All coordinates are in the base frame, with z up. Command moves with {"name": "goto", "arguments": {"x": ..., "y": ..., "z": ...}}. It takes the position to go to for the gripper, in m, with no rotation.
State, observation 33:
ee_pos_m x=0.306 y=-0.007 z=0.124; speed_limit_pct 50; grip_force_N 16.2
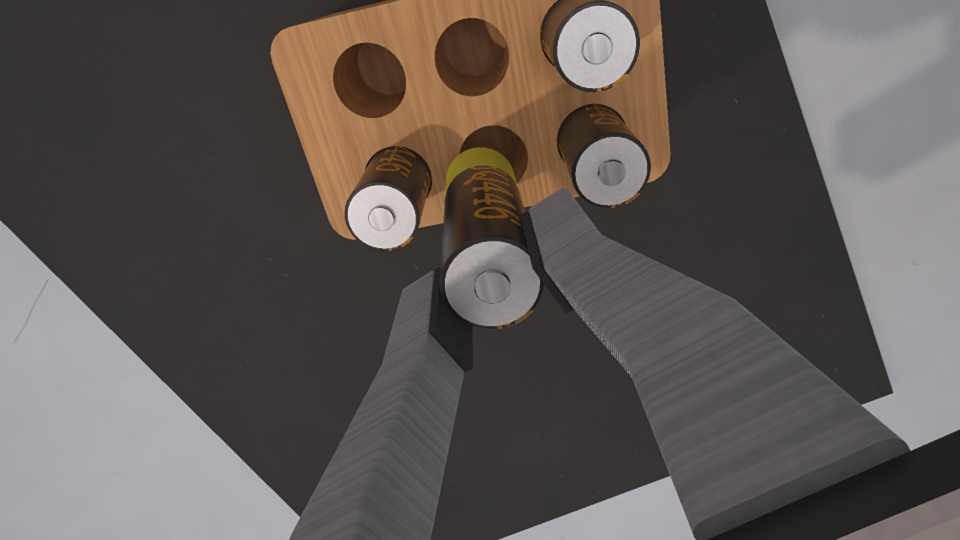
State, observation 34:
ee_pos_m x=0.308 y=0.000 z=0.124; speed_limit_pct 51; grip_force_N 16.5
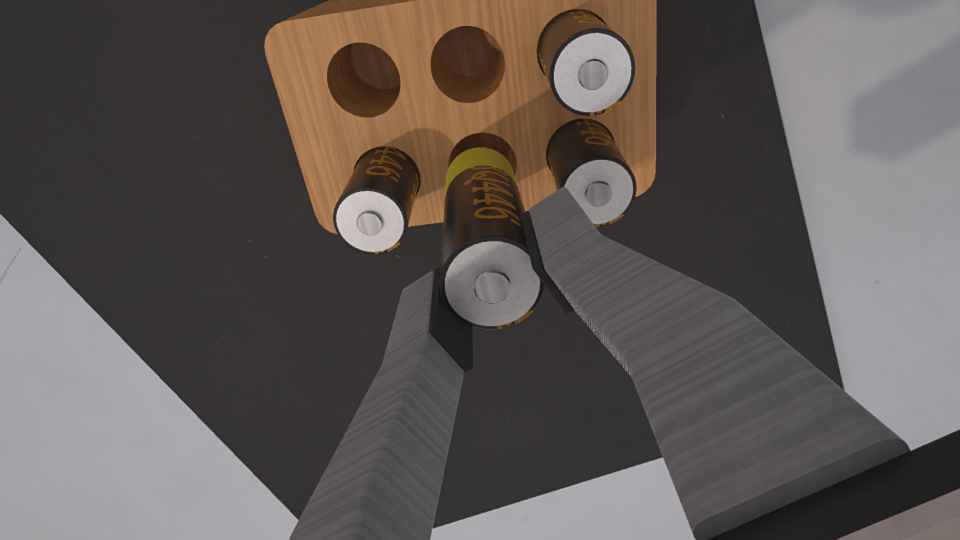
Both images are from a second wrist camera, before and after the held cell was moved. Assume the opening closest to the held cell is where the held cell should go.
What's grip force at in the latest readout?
16.5 N
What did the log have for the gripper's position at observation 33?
x=0.306 y=-0.007 z=0.124
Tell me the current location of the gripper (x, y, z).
x=0.308 y=0.000 z=0.124
